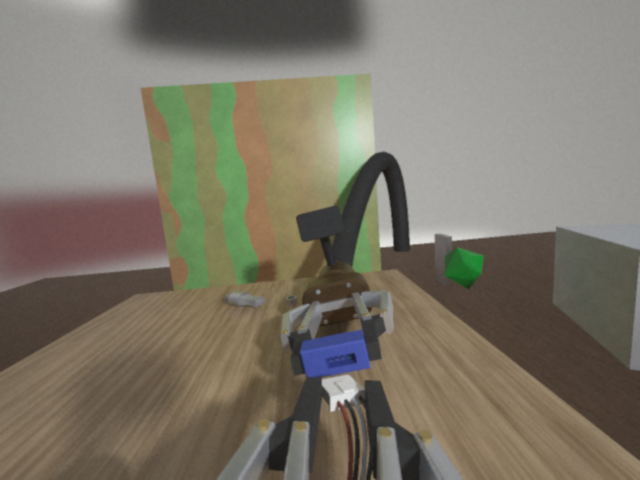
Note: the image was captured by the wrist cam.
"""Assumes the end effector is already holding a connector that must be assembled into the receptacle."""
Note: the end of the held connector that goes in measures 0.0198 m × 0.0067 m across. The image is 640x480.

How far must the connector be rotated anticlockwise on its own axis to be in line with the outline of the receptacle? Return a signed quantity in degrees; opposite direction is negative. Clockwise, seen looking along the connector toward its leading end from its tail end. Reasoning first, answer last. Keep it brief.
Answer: Across its leading end, its midline runs from [317, 386] to [348, 380]
Matched to the receptacle, that would run from [318, 390] to [348, 375]
So it's rolled about 15° clockwise
=> 15
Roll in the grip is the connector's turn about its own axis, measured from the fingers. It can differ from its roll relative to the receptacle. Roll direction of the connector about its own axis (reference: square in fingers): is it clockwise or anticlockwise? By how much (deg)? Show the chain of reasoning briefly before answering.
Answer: Across its leading end, its midline runs from [317, 386] to [348, 380]
Square in the fingers, that would run from [317, 386] to [348, 380]
So it's rolled about 0°
=> 0°
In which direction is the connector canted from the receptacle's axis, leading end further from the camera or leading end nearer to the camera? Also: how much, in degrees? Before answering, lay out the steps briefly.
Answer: Leading end at [333, 383]
10 mm back along its center line: [341, 391]
If it were straight, that would be at [333, 394]
The difference has a component of 2.2 px nearer to the camera
At about 1.74 px/mm, that's 2.2 / 1.74 = 1.3 mm
Its tail end leans asin(1.3 / 10) = 7° that way, so its leading end points further from the camera
=> further, 7°
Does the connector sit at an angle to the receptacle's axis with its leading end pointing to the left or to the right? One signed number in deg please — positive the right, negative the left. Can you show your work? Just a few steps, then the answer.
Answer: Leading end at [333, 383]
10 mm back along its center line: [341, 391]
If it were straight, that would be at [333, 394]
The difference has a component of 8.1 px to the right
At about 1.84 px/mm, that's 8.1 / 1.84 = 4.4 mm
Its tail end leans asin(4.4 / 10) = 26° that way, so its leading end points to the left
=> -26
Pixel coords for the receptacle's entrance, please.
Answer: [340, 360]
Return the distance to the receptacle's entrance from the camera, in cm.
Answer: 19.8 cm
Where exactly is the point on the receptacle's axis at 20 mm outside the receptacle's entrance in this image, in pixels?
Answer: [341, 379]
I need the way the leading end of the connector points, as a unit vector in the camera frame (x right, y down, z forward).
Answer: [-0.38, 0.05, 0.92]
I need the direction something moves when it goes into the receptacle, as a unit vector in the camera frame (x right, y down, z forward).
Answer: [0.07, -0.08, 0.99]
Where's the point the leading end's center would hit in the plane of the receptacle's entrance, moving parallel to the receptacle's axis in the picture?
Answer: [334, 361]
